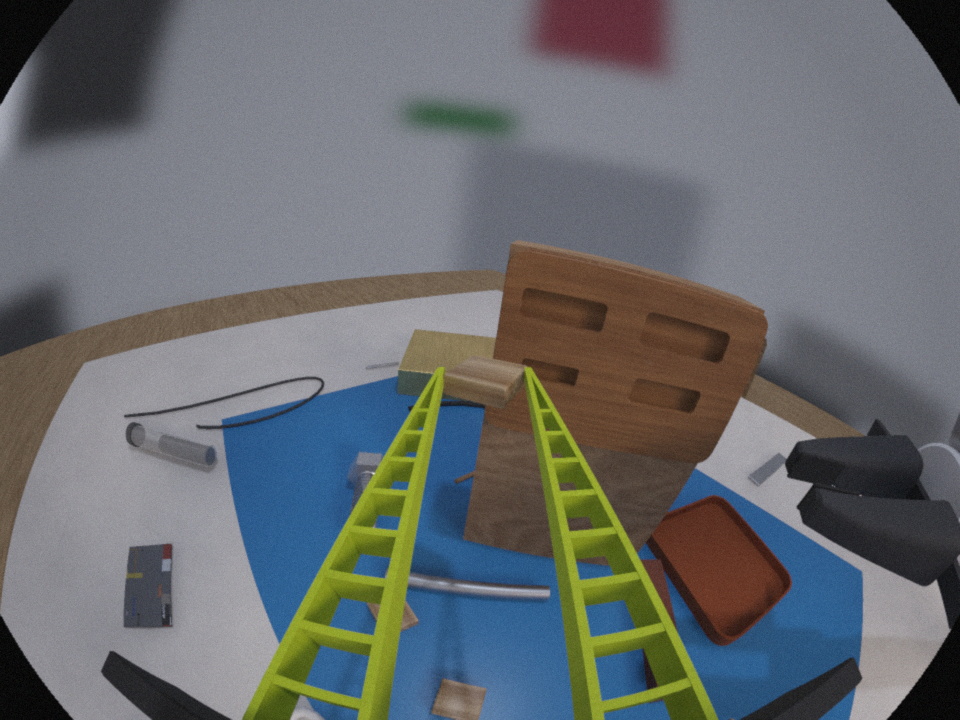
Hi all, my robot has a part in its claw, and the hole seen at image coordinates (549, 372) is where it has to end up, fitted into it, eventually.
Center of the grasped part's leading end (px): (498, 369)
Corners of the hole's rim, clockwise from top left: (523, 357), (579, 369), (574, 387), (519, 375)
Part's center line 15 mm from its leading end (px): (481, 383)
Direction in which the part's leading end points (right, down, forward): [0.45, -0.32, 0.83]
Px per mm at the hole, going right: 2.3
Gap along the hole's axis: 15.0 mm
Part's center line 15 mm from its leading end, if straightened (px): (492, 387)
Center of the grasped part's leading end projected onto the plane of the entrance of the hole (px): (504, 354)

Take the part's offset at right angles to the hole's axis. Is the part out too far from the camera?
No

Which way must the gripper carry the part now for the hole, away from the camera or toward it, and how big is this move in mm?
Away from the camera, 3.9 mm.

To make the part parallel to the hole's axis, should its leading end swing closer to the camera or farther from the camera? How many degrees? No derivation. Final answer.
1° closer

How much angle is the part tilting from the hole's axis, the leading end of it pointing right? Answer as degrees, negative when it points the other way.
15

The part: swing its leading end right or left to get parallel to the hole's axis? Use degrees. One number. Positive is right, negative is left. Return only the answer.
-15

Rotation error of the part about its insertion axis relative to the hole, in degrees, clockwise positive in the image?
-7

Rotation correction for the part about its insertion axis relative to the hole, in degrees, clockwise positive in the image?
+7
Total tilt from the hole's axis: 15°
